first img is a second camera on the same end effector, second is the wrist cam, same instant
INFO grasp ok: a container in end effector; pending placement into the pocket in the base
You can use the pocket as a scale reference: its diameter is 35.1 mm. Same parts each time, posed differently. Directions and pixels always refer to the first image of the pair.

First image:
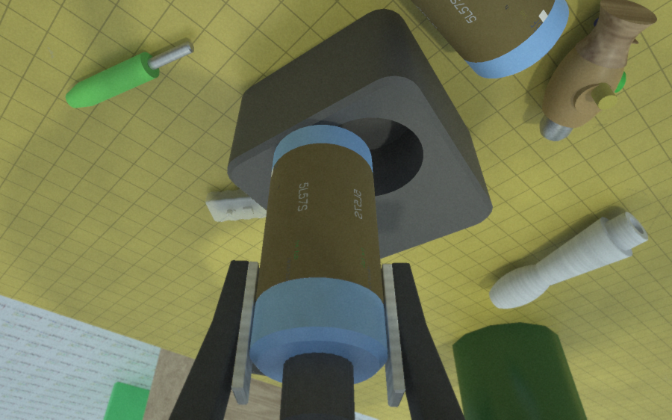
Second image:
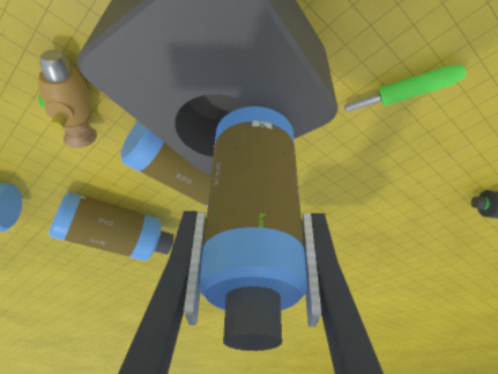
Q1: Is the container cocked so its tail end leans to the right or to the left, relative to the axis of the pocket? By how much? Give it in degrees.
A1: 0°

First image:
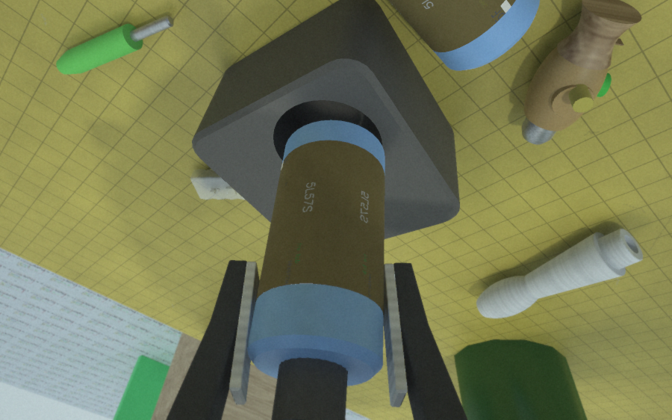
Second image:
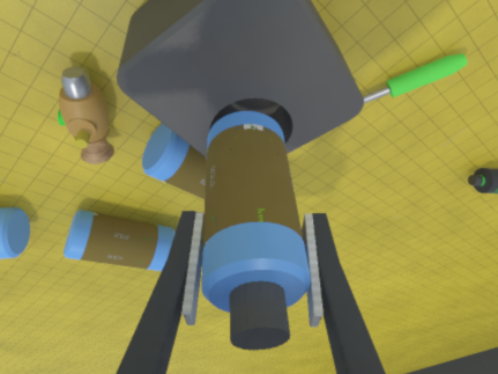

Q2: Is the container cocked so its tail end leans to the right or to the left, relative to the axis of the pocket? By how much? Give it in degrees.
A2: 3° right

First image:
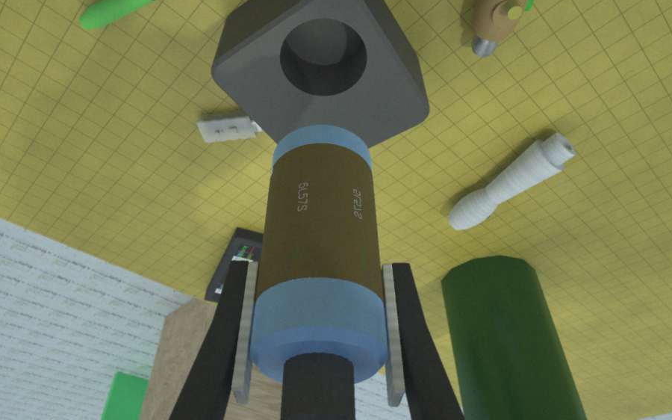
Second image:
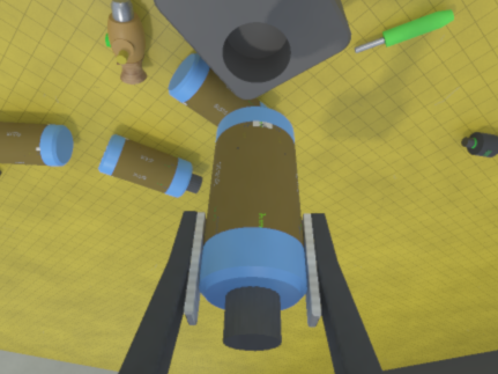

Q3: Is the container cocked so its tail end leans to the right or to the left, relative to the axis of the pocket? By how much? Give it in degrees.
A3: 0°

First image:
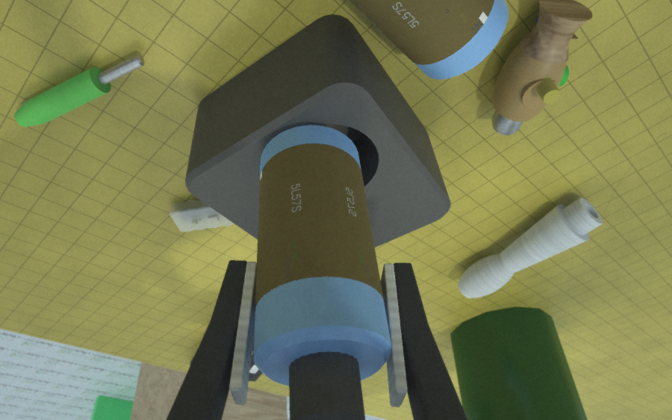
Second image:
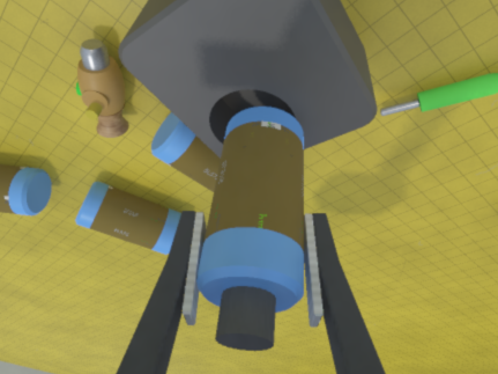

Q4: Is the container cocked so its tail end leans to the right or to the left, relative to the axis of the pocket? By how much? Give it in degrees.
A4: 0°
